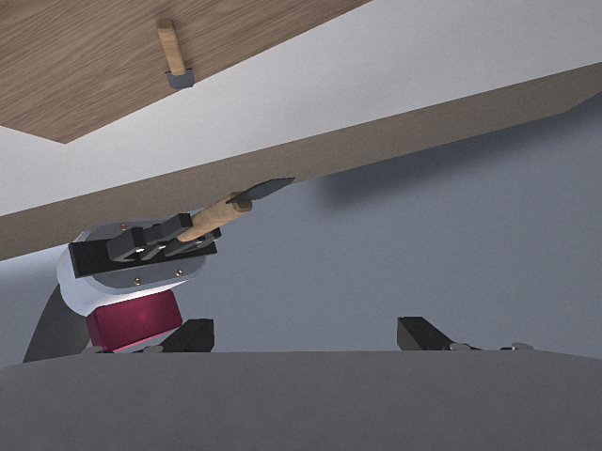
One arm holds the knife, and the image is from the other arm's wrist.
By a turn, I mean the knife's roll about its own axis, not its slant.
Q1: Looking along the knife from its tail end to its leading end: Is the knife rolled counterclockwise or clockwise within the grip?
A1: clockwise
